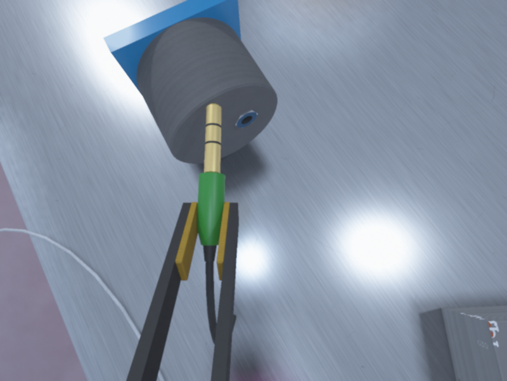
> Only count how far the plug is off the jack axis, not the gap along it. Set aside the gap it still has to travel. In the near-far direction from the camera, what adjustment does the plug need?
Move it farther from the camera.
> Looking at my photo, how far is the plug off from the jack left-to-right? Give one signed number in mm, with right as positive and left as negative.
-9.9 mm
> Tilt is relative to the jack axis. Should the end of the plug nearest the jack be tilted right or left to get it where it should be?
left
